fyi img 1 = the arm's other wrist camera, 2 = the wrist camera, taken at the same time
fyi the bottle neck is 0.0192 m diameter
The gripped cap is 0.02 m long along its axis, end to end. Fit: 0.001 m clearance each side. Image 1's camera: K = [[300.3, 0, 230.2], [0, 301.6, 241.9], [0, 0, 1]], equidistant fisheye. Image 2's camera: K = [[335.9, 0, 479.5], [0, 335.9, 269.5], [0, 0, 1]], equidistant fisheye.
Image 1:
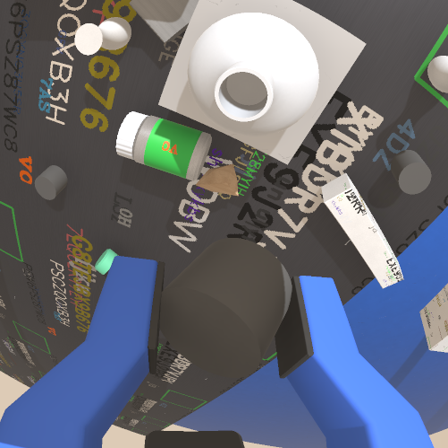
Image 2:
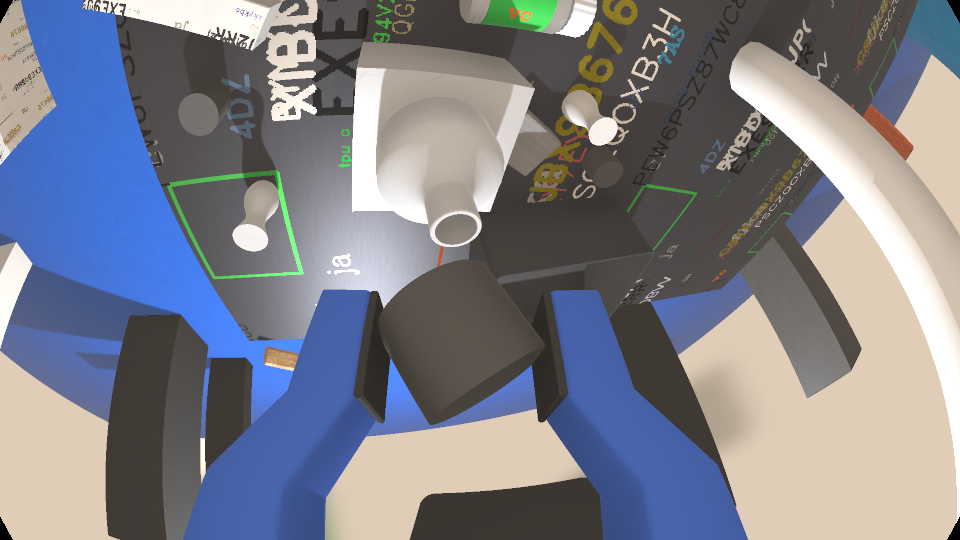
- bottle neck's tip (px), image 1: [242, 95]
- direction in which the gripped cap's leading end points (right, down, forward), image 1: [0.45, -0.47, 0.76]
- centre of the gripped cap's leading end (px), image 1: [244, 282]
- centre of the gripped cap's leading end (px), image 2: [433, 302]
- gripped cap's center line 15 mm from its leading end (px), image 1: [215, 321]

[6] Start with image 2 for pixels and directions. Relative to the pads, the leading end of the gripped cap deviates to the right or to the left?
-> left
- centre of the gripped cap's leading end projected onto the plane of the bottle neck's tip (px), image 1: [259, 183]

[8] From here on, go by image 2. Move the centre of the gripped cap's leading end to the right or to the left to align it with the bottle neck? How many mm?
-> 9.9 mm right

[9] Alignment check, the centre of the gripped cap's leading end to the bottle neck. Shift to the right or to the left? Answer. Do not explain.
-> right

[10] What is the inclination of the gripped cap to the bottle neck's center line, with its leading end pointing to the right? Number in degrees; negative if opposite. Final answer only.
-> -19

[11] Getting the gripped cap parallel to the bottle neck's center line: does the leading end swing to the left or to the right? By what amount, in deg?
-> 19 deg right
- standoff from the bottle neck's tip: 47.4 mm
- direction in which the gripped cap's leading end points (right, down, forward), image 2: [-0.55, -0.73, 0.40]
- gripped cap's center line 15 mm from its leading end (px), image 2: [474, 365]

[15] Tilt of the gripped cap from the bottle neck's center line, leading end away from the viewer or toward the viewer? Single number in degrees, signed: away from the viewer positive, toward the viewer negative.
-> -8

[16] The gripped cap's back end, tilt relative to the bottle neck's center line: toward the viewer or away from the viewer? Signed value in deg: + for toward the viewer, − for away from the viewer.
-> -8

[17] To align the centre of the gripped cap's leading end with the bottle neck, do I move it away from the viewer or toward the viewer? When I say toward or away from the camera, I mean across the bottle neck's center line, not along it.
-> away

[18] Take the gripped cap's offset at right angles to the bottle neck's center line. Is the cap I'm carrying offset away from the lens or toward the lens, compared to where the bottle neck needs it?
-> It's offset toward the lens.
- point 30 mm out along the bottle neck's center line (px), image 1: [228, 126]
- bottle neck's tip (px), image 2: [456, 230]
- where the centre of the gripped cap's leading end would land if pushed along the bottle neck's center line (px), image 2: [410, 164]
